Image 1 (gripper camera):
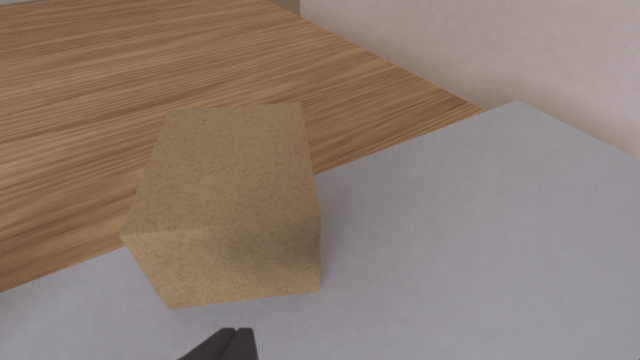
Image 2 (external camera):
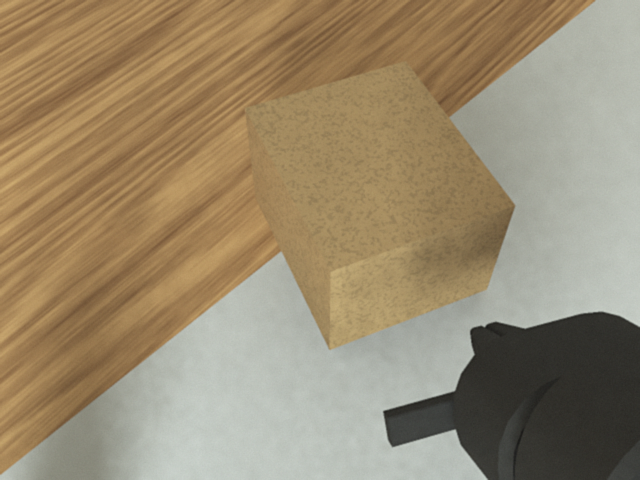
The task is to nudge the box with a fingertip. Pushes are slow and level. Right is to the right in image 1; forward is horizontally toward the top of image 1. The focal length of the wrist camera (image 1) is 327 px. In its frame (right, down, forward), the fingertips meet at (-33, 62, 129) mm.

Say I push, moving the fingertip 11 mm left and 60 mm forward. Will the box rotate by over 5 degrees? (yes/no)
no

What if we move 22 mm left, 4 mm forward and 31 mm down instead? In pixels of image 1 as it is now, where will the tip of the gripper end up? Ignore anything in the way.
(201, 357)

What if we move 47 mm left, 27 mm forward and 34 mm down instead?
(168, 310)
